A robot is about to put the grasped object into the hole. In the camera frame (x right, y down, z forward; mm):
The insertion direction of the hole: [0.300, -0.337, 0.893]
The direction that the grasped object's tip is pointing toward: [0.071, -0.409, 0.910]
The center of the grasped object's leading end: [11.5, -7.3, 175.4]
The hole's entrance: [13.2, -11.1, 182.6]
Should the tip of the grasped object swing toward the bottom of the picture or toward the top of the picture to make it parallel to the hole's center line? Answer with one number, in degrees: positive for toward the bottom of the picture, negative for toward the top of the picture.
+4
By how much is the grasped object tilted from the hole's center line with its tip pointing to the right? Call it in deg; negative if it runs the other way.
-13
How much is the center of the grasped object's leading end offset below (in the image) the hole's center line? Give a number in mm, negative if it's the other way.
+1.1
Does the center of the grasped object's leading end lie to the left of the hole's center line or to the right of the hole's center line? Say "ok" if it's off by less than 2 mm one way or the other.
ok
